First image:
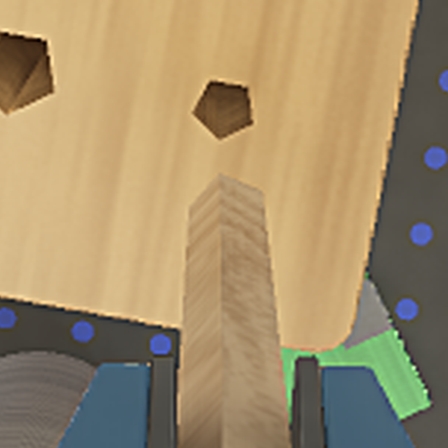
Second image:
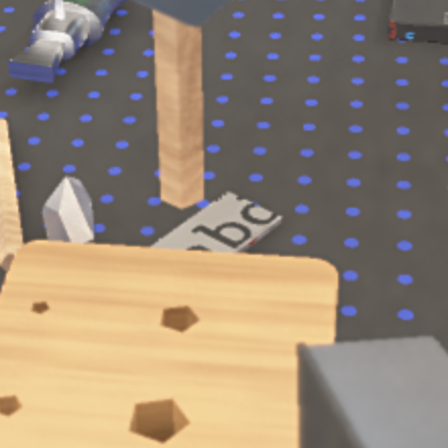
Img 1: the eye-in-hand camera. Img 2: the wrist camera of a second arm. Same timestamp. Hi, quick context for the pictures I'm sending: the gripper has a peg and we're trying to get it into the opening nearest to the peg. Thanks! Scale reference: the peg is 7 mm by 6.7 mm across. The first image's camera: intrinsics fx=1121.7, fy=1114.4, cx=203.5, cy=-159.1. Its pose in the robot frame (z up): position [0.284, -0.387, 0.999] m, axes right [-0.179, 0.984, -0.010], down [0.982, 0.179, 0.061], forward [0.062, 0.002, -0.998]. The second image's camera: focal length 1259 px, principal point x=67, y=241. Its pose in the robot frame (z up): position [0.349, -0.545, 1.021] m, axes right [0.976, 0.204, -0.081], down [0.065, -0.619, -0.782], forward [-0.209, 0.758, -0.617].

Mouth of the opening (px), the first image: x=224, y=108
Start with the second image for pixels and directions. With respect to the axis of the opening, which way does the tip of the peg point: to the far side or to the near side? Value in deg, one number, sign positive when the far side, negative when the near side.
0
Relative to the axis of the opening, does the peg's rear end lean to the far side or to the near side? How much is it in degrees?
0°
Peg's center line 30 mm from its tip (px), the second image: x=178, y=35
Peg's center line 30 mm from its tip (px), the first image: x=234, y=387
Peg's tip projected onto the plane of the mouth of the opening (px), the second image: x=186, y=317
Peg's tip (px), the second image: x=182, y=195
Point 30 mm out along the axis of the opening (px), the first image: x=227, y=208
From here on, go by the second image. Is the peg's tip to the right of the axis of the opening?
Yes
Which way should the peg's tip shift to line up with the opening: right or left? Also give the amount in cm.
Left, 0.13 cm
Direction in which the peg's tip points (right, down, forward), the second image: [0.08, 0.78, 0.62]
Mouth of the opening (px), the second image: x=178, y=318
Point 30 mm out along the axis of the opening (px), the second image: x=174, y=182
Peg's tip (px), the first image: x=228, y=210
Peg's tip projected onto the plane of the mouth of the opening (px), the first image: x=225, y=120
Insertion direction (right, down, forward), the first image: [0.01, -0.06, 1.00]
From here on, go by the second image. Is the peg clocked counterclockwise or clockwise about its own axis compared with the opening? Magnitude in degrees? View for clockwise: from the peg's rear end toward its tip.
Clockwise, 13°
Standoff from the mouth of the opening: 2.71 cm
